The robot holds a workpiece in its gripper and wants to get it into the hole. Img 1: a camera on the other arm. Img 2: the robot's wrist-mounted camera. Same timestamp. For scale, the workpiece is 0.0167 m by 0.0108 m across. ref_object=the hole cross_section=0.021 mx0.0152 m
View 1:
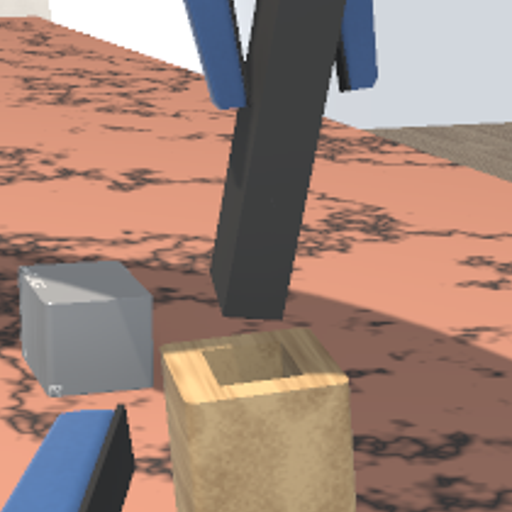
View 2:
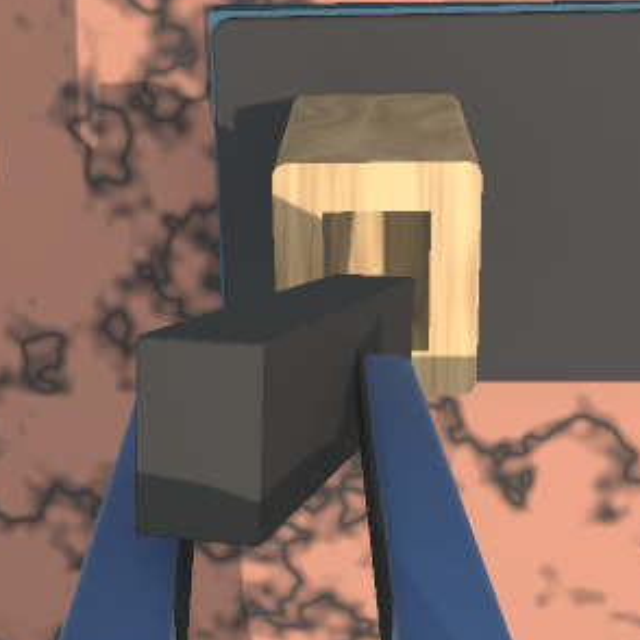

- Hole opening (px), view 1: x=251, y=362
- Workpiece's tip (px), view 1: x=245, y=297
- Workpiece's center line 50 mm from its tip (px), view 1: x=293, y=37
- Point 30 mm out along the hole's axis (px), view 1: x=238, y=202
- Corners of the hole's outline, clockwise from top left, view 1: x=200, y=351, x=280, y=341, x=304, y=375, x=219, y=386
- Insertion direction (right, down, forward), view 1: [0.02, 0.94, 0.34]
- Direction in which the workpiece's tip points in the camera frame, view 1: [-0.24, 0.84, 0.48]
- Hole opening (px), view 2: x=376, y=282
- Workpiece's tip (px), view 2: x=373, y=336
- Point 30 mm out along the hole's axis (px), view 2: x=377, y=361
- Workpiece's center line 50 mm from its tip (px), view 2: x=275, y=394
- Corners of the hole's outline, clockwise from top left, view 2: x=322, y=211, x=431, y=210, x=429, y=351, x=324, y=351
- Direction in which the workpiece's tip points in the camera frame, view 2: [0.25, -0.12, 0.96]
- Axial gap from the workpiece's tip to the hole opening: 11.5 mm
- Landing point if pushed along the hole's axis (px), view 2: x=373, y=308
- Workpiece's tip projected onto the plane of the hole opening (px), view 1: x=250, y=356
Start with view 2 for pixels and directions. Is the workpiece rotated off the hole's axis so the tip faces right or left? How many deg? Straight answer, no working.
Right, 11°
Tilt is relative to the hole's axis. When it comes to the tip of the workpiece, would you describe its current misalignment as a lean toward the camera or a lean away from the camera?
Away
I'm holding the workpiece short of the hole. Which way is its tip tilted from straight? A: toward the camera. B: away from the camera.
B
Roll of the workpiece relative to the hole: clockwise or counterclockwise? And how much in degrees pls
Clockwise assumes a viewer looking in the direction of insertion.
Clockwise, 1°
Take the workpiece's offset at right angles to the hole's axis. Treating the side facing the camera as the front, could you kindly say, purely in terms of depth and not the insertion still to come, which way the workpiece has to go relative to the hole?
Toward the front
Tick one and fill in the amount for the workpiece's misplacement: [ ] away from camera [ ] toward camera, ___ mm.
Away from camera, 3.8 mm
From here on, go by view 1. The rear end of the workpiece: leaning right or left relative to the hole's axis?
Right
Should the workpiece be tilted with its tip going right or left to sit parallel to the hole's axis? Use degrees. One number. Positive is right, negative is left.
13
